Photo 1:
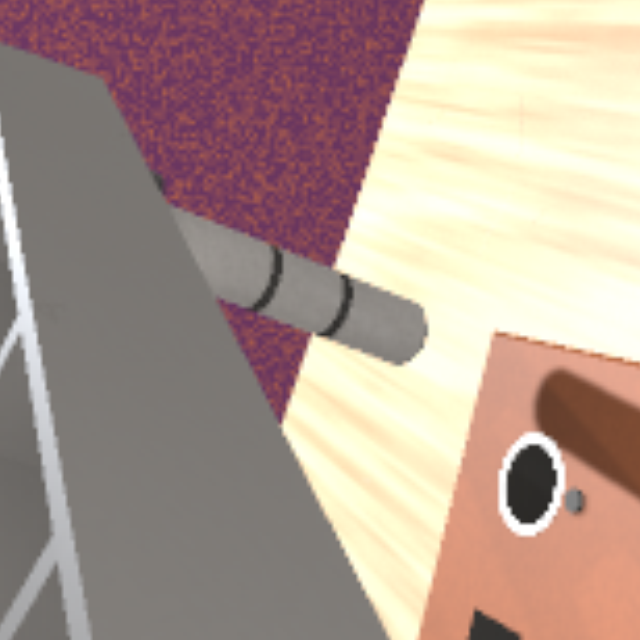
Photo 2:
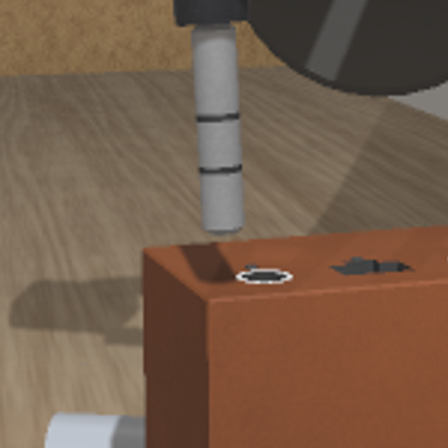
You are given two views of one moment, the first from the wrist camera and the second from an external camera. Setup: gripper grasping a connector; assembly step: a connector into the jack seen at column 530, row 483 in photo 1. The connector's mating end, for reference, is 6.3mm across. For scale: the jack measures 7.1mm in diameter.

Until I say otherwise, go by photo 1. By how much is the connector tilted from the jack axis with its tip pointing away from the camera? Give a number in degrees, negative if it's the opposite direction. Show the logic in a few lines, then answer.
If it were straight, the connector would be seen about 60° from end-on
It's seen about 58° from end-on
Its tail end leans 60 - 58 = 2° closer to the camera, so its tip points farther from the camera
Final answer: 2

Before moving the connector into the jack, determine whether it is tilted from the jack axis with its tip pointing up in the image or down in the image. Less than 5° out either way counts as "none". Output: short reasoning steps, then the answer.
Tip at [413, 336]
20 mm back along its center line: [231, 265]
If it were straight, that would be at [226, 275]
The difference has a component of 10.2 px up in the image
At about 10.82 px/mm, that's 10.2 / 10.82 = 0.9 mm
Its tail end leans asin(0.9 / 20) = 3° that way, so its tip points down in the image
Final answer: none

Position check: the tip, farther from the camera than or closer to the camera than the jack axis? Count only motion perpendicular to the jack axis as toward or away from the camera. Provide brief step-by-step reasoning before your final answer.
Photo 1: tip at [413, 336], jack at [530, 483]
Photo 2: tip at [223, 232], jack at [264, 276]
Let g be the gap along the axis, d the offset away from photo 1's camera, and s the offset downward in photo 1
s ≈ -9.5 mm
In photo 1 it looks 12.6 mm out along the axis: 0.81 g + 0.59 d + 0.03 s = 12.6
In photo 2 it looks 6.6 mm out along the axis: 0.97 g - 0.21 d + 0.07 s = 6.6
Solving: g = 9.4 mm, d = 8.9 mm
Final answer: Farther
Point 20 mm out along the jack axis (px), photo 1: [333, 422]
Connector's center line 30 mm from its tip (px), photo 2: [212, 22]
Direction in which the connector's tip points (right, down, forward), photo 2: [0.08, 0.94, 0.33]
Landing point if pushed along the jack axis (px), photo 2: [223, 294]
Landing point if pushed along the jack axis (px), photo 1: [497, 364]

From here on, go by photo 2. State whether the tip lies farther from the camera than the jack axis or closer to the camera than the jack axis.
Closer

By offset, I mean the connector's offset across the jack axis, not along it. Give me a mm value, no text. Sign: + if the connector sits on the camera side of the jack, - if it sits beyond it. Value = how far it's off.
11.5
